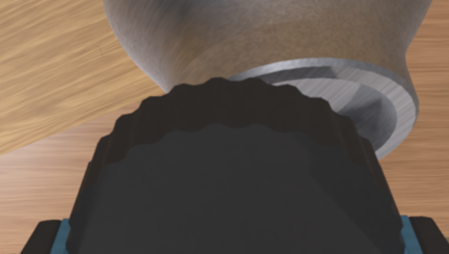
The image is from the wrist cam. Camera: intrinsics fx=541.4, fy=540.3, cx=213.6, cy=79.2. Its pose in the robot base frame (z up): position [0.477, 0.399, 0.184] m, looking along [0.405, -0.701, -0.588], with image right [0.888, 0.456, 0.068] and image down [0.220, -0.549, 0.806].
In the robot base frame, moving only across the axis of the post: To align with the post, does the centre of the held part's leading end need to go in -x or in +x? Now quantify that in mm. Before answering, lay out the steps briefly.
Move right ≈ 14.7 mm, along [0.82, 0.57, 0.00]
Move away from the camera ≈ 1.6 mm, along [0.57, -0.82, 0.00]
x: 14.7 × 0.82 + 1.6 × 0.57 = 13.0 mm
Answer: +x, 13.0 mm

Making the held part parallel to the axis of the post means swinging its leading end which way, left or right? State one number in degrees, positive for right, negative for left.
-1

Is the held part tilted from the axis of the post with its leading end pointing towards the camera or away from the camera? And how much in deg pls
away, 24°

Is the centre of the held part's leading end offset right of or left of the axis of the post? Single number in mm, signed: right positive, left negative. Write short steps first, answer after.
Leading end at [233, 205], post at [295, 137]
Gap along the axis ≈ 14.5 mm
Pushed straight on, it lands at [227, 142]
Its miss has a component of 67.9 px left
Scale that way ≈ 4.62 px/mm
Offset = 67.9 / 4.62 = 14.7 mm
Answer: -14.7

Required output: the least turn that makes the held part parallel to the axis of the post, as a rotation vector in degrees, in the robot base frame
[19, 15, 0]

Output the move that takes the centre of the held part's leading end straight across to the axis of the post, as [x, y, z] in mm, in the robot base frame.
[13.0, 7.1, 0.0]

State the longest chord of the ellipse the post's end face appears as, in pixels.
239 px

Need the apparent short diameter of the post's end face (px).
117 px

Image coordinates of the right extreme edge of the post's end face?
[413, 122]

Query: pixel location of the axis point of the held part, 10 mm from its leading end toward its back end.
[233, 243]

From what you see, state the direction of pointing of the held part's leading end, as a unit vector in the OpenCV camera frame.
[0.02, -0.50, 0.87]

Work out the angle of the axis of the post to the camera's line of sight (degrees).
61°

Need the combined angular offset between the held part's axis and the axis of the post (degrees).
24°
